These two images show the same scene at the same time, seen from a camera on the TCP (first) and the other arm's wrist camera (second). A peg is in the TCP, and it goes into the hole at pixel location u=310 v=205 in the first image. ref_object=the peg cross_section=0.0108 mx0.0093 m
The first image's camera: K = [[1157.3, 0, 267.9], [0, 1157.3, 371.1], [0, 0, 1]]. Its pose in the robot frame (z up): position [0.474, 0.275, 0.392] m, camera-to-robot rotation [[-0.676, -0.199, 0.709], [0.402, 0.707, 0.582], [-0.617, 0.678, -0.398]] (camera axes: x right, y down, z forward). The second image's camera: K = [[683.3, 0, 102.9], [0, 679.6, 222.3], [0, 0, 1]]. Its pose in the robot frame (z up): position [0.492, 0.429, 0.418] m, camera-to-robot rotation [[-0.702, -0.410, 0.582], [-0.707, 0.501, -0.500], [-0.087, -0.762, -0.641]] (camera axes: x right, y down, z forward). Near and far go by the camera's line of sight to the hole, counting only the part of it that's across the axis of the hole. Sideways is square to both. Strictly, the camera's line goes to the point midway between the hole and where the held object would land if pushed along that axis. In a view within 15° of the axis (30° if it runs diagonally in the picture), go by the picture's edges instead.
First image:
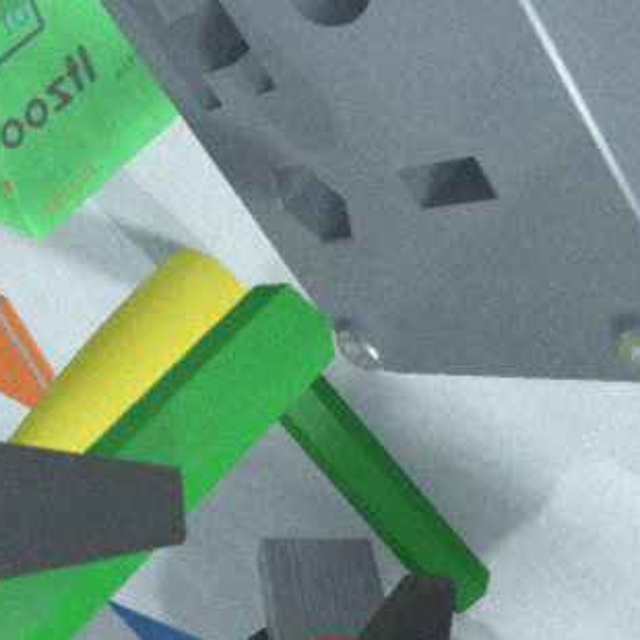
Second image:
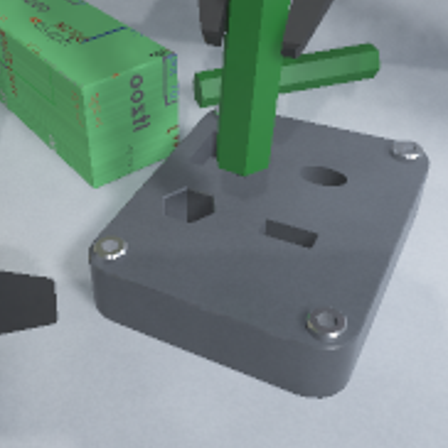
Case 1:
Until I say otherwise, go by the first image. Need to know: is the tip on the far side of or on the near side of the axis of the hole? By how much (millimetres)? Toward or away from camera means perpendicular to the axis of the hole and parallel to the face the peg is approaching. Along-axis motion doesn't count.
10.6 mm to the near side

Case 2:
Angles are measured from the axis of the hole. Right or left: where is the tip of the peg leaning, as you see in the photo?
right

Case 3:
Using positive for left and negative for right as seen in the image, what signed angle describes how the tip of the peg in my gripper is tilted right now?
-2°
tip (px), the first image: (295, 321)
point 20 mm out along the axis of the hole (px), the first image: (196, 322)
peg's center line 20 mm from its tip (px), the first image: (161, 458)
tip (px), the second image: (241, 159)
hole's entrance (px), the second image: (188, 204)
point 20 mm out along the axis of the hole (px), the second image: (188, 126)
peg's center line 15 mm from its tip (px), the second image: (248, 89)
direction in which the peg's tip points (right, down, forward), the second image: [0.04, 0.78, 0.63]
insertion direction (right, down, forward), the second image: [0.09, 0.76, 0.64]
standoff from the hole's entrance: 17.1 mm
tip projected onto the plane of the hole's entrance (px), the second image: (238, 227)
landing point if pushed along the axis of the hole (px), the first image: (394, 213)

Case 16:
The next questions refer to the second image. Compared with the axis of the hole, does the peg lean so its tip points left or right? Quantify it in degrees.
2° left
